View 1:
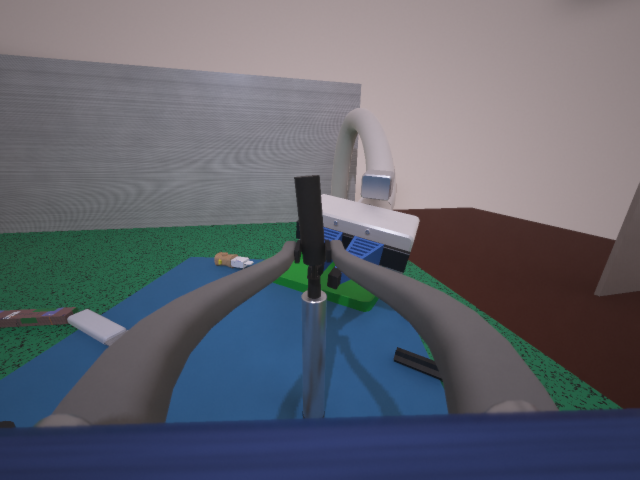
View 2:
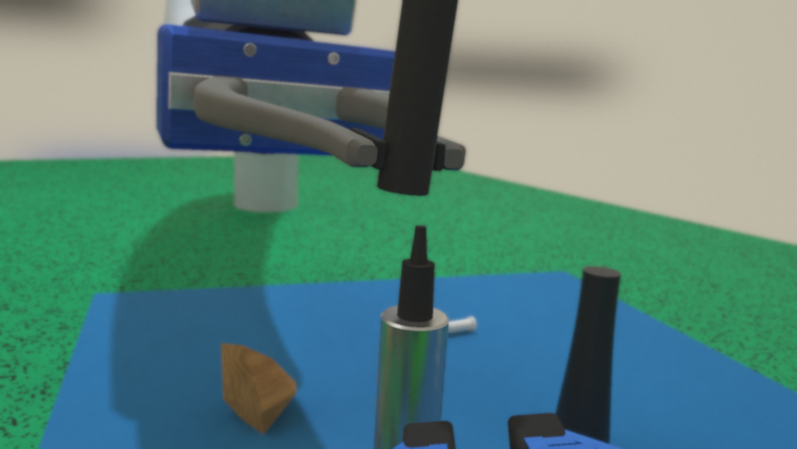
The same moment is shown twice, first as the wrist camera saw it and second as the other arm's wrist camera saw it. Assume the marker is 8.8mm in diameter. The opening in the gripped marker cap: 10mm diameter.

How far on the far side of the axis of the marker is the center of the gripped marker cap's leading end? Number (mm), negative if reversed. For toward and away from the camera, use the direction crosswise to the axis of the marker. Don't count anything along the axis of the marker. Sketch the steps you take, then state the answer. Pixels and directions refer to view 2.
View 2: leading end at [402, 190], marker at [420, 226]
View 1: leading end at [314, 261], marker at [314, 263]
Let g be the gap along the axis, d the offset away from view 2's camera, and s the offset to the right in view 2
s ≈ -5.0 mm
In view 2 it looks 8.5 mm out along the axis: 0.98 g + 0.22 d = 8.5
In view 1 it looks 1.5 mm out along the axis: 0.92 g - 0.36 d + 0.17 s = 1.5
Solving: g = 6.4 mm, d = 9.9 mm
So: +9.9

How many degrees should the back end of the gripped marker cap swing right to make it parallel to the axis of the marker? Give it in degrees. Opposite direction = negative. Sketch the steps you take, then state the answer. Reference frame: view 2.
Leading end at [402, 190]
30 mm back along its center line: [420, 68]
If it were straight, that would be at [409, 66]
The difference has a component of 10.5 px right
At about 4.17 px/mm, that's 10.5 / 4.17 = 2.5 mm
Its back end leans asin(2.5 / 30) = 5° that way, so its leading end points left
So: -5

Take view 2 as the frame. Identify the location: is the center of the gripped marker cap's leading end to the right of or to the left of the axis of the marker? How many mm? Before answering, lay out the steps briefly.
Leading end at [402, 190], marker at [420, 226]
Gap along the axis ≈ 6.5 mm
Pushed straight on, it lands at [401, 216]
Its miss has a component of 20.4 px left
Scale that way ≈ 4.11 px/mm
Offset = 20.4 / 4.11 = 5.0 mm
So: 5.0 mm left

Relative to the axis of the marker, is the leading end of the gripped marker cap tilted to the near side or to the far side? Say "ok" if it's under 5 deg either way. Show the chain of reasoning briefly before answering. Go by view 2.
If it were straight, the gripped marker cap would be seen about 80° from end-on
It's seen about 82° from end-on
Its back end leans 82 - 80 = 2° to the far side, so its leading end points to the near side
So: ok
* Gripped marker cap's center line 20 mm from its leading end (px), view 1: [311, 227]
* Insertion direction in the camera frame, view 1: [-0.01, 0.95, 0.31]
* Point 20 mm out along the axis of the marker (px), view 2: [426, 141]
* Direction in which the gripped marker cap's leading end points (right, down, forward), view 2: [-0.14, 0.97, 0.19]
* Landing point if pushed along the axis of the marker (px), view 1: [314, 271]
